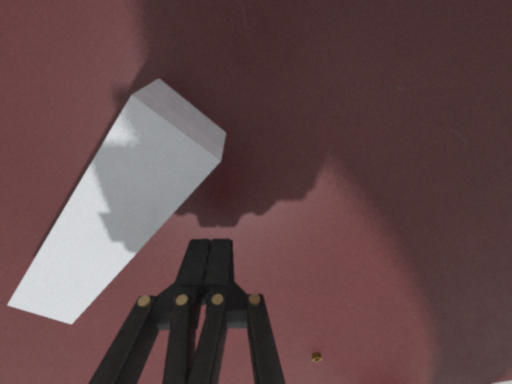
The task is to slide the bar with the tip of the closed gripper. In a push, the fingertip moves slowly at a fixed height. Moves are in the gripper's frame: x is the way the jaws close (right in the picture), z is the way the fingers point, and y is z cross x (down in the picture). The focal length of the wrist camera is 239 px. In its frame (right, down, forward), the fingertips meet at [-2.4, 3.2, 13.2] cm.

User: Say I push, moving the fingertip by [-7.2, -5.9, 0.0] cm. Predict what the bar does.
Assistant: It slides, and turns counterclockwise by about 45° (seen from above).
